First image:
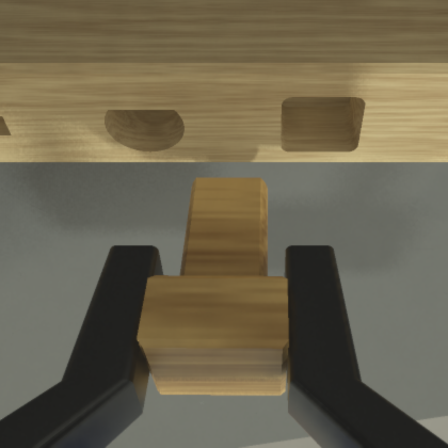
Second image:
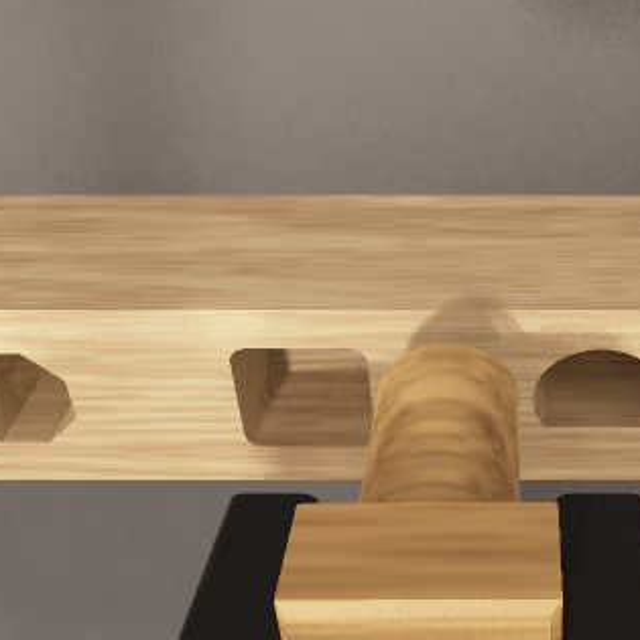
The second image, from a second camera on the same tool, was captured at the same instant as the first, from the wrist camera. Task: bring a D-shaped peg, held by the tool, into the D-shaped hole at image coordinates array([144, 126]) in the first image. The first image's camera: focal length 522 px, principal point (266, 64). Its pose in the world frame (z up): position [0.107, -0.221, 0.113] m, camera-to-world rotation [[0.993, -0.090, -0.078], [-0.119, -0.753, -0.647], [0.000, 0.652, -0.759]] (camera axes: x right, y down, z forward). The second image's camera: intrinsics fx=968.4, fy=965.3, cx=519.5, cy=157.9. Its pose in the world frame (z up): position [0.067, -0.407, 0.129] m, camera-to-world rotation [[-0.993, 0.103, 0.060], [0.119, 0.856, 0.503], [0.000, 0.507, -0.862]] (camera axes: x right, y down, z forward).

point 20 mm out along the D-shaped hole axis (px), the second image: (609, 516)
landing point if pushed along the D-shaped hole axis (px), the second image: (453, 341)
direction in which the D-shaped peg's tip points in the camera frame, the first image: [0.01, -0.66, 0.75]

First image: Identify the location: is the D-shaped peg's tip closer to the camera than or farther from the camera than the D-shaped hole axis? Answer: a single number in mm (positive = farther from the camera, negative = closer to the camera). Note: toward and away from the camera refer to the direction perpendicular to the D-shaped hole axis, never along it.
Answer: 7

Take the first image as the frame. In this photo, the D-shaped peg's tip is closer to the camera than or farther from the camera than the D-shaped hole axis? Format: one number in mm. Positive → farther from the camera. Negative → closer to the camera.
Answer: 7
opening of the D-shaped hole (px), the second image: (598, 399)

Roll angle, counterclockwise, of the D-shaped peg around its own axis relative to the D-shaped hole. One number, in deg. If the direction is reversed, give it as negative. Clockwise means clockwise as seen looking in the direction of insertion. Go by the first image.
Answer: 0

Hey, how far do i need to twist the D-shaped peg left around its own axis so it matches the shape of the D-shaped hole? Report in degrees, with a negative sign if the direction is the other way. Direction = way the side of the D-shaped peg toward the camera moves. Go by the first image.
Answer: 0
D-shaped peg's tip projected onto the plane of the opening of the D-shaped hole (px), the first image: (232, 155)
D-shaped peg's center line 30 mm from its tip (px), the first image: (220, 323)

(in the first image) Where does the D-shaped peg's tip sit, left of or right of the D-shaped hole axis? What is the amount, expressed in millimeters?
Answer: right, 22 mm

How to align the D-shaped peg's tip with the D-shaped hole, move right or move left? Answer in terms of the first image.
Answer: left
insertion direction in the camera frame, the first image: [0.00, -0.65, 0.76]
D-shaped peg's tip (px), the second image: (448, 396)
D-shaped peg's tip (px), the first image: (229, 190)
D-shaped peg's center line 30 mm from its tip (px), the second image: (431, 611)
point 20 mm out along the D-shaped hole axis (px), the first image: (127, 198)
